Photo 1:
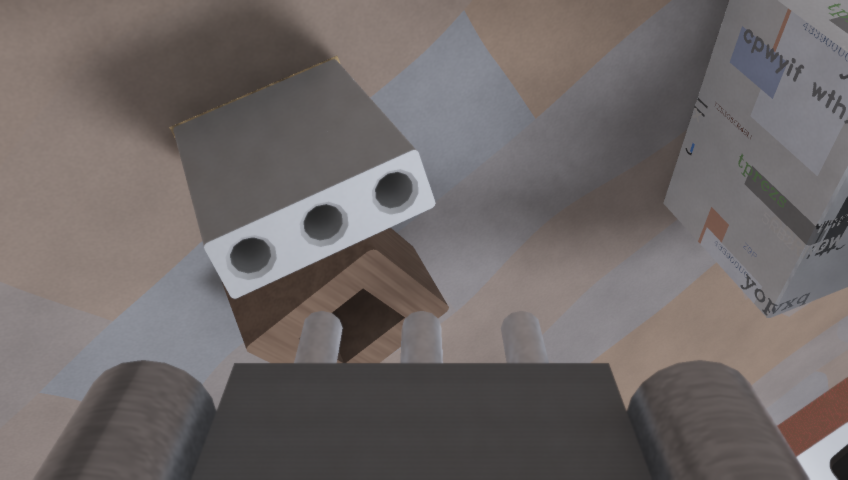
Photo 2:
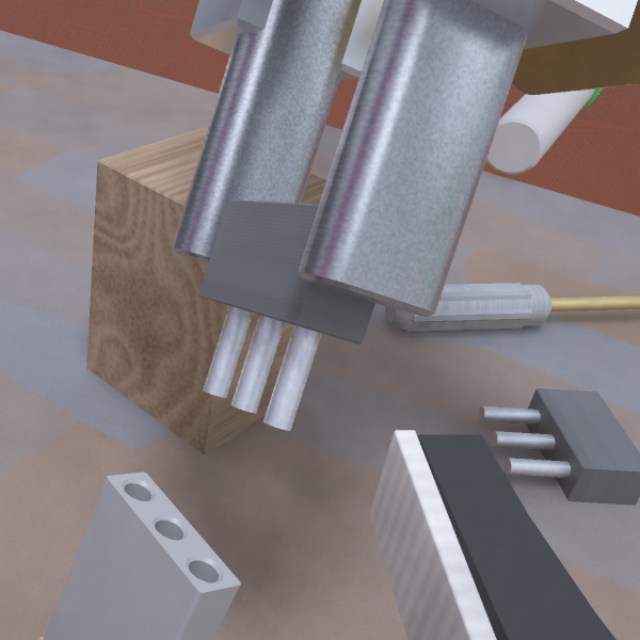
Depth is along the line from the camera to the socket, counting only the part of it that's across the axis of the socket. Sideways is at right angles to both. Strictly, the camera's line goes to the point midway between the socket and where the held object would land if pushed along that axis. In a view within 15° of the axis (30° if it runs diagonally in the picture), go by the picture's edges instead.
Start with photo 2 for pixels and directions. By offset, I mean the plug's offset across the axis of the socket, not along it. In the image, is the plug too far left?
No
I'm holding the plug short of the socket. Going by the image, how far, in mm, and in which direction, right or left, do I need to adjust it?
3.4 mm, left
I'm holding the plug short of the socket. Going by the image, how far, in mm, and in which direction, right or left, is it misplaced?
3.4 mm, right
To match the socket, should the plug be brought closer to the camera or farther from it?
Farther
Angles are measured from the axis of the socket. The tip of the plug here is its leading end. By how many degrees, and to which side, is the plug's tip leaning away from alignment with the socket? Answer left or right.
7 degrees, right
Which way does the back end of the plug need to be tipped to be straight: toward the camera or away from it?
The back end needs to be tipped toward the camera.
